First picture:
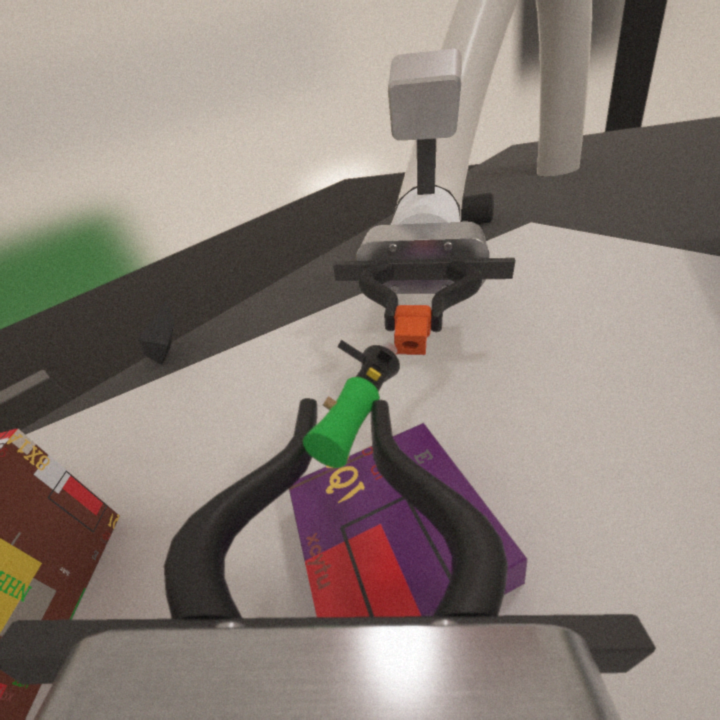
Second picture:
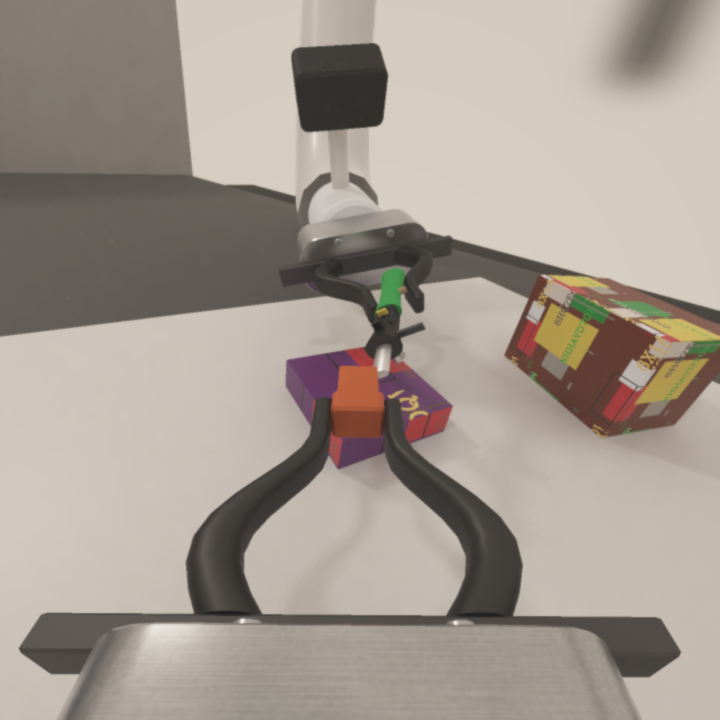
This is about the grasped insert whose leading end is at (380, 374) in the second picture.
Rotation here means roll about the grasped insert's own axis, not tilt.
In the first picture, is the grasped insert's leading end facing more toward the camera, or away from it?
Away
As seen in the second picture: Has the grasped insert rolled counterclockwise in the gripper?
Yes
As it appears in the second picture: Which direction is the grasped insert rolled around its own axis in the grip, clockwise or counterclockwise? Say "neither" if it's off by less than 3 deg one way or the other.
Counterclockwise
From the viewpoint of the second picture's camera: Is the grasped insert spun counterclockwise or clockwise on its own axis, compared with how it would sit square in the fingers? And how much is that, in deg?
Counterclockwise, 25 deg
